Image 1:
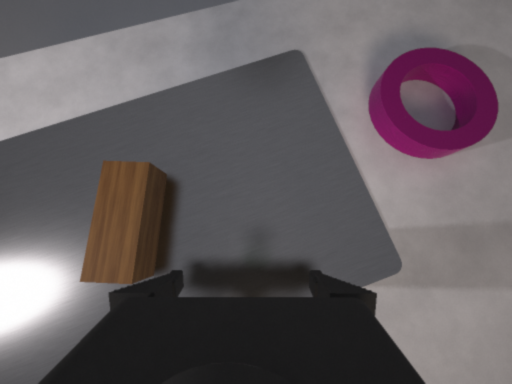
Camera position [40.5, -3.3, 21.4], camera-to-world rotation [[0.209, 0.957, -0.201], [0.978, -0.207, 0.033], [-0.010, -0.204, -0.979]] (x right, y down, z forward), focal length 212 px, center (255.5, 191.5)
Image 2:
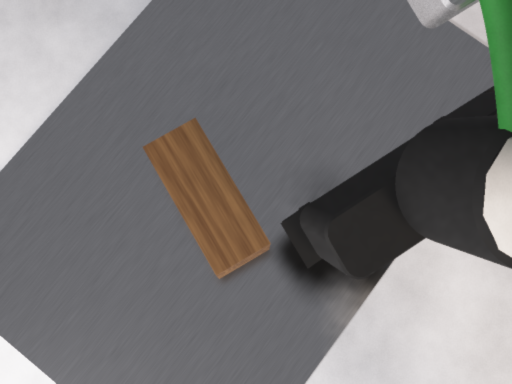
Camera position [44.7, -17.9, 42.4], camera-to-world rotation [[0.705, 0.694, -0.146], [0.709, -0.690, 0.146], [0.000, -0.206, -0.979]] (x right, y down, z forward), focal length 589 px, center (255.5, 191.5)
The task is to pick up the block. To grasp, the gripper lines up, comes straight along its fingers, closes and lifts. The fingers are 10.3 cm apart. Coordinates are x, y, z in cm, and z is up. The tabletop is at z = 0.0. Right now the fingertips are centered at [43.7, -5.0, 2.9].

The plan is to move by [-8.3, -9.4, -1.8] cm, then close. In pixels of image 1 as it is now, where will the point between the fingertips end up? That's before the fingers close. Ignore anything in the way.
[135, 207]

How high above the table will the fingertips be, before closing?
1.1 cm

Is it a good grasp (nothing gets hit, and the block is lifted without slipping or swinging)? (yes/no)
yes
